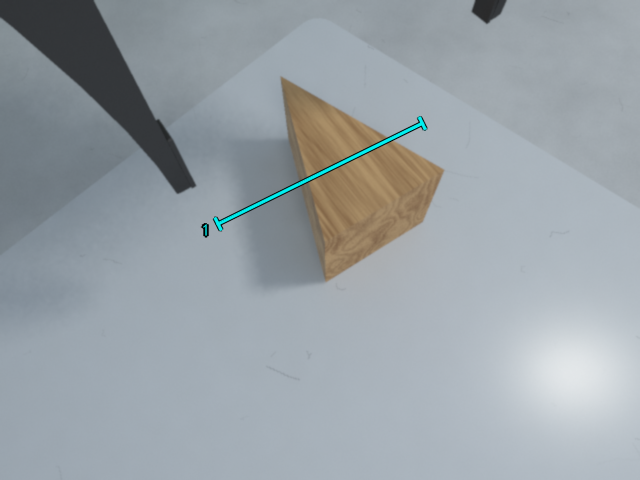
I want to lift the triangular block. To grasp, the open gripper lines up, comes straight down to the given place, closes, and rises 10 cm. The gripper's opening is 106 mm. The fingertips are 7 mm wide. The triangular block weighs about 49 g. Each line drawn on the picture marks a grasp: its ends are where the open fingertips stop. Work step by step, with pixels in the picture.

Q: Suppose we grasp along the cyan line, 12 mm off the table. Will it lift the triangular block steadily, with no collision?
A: Open fingertips: [218, 223] and [422, 123]
Way in: clear.
The fingers overlap it by 29 mm from their tips.
Width at the pads: 26 mm
Once gripped, the pads press on it about 20° from head-on.
Weight: about 49 g
Center of mass: [345, 186], 16 mm horizontally from the middle of where it's gripped
The pads can hold that.
Answer: Yes
